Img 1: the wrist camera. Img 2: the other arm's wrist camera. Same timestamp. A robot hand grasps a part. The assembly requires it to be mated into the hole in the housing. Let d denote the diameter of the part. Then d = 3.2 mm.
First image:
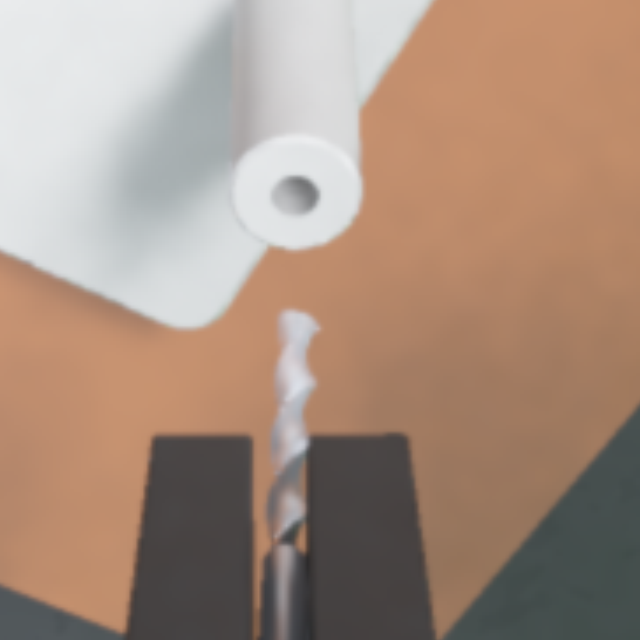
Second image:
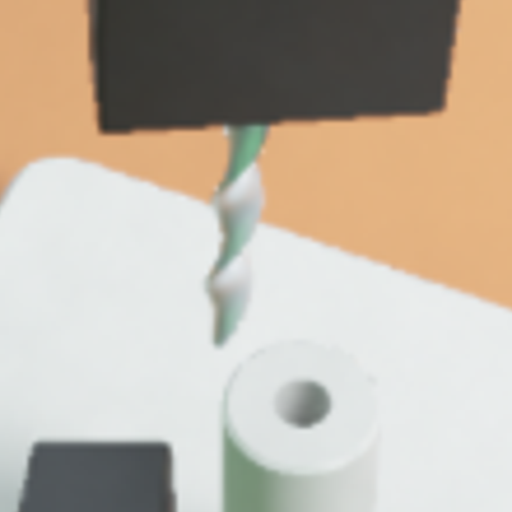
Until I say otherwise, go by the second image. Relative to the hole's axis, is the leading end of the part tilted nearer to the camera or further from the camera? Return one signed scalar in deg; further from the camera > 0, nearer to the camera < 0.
-2

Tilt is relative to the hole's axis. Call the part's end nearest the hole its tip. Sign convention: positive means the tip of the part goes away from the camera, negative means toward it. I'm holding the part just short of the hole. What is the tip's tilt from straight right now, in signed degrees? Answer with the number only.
-2

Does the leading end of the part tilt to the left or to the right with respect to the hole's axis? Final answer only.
Left

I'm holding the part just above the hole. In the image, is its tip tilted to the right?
No

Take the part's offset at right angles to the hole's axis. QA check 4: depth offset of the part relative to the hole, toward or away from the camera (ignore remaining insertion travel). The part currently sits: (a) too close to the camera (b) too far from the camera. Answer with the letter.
a

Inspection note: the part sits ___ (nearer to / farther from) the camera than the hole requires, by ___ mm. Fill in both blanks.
Nearer to, 0.9 mm
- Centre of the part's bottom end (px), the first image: (298, 320)
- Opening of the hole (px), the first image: (295, 196)
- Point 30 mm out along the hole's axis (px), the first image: (297, 434)
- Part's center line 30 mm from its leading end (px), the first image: (285, 558)
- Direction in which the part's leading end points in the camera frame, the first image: [0.04, -0.63, 0.77]
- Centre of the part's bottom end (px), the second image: (223, 329)
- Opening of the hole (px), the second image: (302, 403)
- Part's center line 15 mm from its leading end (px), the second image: (238, 172)
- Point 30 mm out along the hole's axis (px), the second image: (313, 109)
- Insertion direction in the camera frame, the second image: [-0.04, 0.49, 0.87]
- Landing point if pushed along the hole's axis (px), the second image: (222, 412)
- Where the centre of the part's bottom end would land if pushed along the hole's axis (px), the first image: (297, 251)

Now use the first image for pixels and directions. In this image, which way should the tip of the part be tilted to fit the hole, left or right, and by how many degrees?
Left, 2 degrees

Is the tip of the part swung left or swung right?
It's swung right.
